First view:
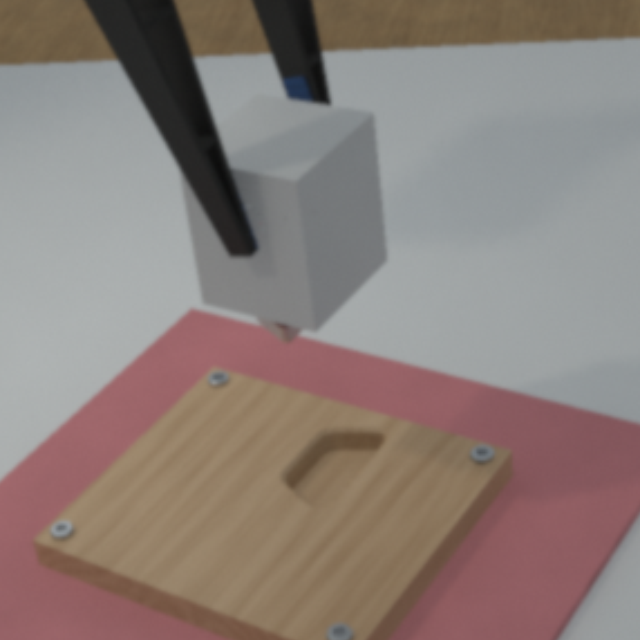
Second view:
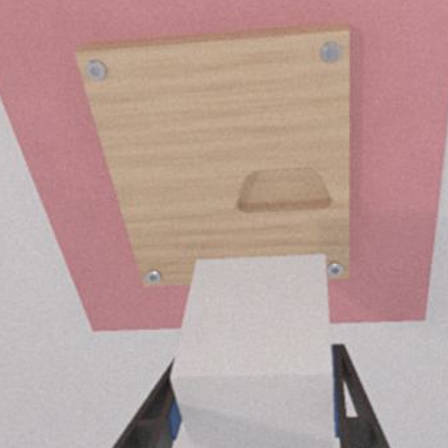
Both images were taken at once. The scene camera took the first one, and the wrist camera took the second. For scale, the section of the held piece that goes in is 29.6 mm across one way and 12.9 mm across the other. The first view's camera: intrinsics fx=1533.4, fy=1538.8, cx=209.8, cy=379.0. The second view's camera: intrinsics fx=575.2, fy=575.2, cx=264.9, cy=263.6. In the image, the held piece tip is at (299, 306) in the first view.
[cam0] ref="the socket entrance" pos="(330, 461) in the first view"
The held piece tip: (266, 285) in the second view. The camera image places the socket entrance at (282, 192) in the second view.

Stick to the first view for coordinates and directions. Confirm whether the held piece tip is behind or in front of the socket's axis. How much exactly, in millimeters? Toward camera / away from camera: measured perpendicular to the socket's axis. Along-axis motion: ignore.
2.2 mm in front
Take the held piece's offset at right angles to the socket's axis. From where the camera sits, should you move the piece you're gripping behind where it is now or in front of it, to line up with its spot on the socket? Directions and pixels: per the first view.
Behind
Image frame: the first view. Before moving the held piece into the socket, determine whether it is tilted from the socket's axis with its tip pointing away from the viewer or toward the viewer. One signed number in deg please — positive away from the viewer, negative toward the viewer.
0
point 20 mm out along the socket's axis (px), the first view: (322, 398)
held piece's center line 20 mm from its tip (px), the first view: (289, 234)
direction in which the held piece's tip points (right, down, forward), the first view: [0.15, 0.81, 0.57]
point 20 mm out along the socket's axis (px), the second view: (281, 226)
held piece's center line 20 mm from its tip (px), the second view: (263, 337)
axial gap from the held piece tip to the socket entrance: 49.1 mm
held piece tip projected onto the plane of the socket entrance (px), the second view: (273, 191)
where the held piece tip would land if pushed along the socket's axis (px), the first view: (320, 467)
